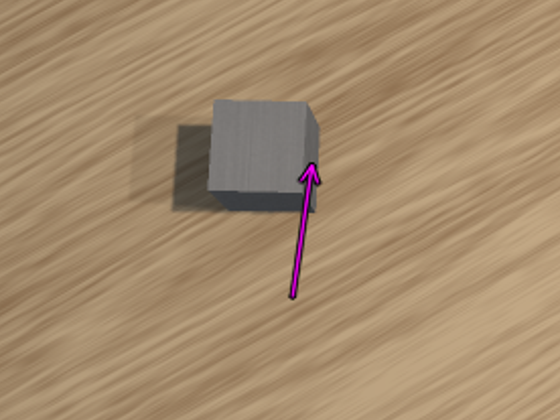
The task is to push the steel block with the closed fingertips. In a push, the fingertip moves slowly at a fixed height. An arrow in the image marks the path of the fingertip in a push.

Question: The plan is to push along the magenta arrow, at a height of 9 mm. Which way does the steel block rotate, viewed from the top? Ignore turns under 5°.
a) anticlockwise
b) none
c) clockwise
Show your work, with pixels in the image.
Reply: The push goes from [292, 296] to [312, 165].
In the image, it goes mostly up.
The center of mass is at [266, 157].
The push's line passes right of the center of mass.
Pushing up, right of the center of mass, turns it counterclockwise.
Answer: a
